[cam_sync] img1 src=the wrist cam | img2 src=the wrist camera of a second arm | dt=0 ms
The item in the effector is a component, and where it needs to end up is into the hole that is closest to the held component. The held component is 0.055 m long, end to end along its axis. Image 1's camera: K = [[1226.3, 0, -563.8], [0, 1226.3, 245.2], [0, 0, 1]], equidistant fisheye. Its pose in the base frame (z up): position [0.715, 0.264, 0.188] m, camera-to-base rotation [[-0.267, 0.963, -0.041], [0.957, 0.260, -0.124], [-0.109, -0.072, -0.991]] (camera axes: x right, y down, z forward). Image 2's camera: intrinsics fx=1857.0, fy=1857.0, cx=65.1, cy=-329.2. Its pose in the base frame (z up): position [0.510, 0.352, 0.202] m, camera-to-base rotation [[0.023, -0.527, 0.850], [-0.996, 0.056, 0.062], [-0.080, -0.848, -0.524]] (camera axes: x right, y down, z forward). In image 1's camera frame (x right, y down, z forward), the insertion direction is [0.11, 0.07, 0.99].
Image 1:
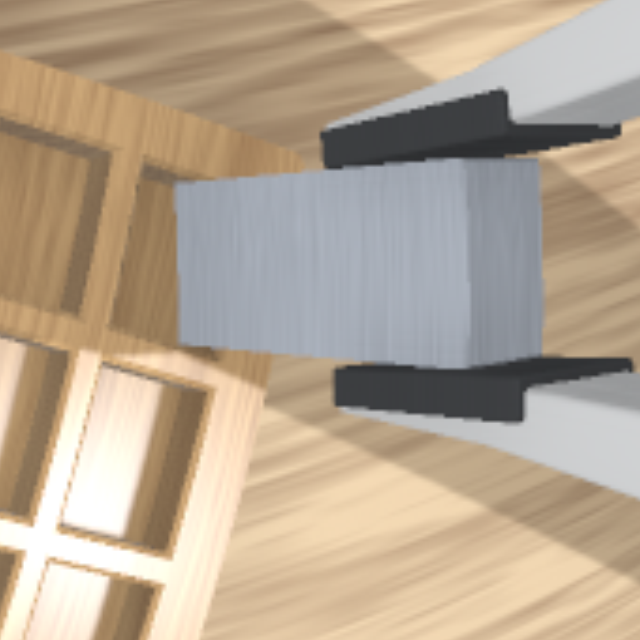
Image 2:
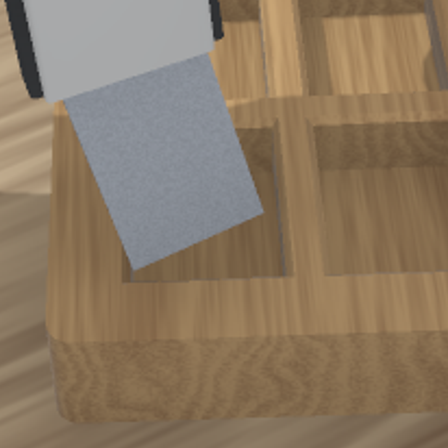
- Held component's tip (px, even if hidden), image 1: (218, 261)
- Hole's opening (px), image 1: (184, 259)
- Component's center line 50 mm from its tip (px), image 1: (473, 261)
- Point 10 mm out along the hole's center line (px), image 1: (215, 255)
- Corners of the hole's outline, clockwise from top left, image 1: (146, 161), (248, 196), (218, 356), (113, 324)
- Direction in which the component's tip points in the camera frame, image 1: [-0.10, 0.01, 1.00]
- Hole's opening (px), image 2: (203, 196)
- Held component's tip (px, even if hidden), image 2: (170, 181)
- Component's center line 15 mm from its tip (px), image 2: (138, 99)
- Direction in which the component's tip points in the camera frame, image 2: [0.29, 0.82, 0.50]
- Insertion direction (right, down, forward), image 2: [0.08, 0.85, 0.52]
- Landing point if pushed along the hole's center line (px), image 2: (171, 200)
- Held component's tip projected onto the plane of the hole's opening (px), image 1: (206, 263)

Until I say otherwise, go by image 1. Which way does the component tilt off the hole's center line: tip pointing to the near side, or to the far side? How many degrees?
Near side, 11°

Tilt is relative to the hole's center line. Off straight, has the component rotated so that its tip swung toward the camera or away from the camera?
Toward the camera

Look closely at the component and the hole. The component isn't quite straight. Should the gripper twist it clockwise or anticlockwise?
clockwise

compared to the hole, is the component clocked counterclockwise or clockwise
counterclockwise

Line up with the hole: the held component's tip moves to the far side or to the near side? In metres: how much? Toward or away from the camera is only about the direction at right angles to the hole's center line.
Near side, 0.004 m

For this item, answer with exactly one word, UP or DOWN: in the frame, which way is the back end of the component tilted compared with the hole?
DOWN

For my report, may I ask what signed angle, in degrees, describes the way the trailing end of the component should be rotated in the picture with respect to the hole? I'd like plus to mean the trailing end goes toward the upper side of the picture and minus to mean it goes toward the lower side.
+5°

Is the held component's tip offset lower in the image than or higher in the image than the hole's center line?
Lower

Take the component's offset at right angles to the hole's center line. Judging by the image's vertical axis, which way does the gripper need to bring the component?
Up

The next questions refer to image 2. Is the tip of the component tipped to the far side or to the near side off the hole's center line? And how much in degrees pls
0°
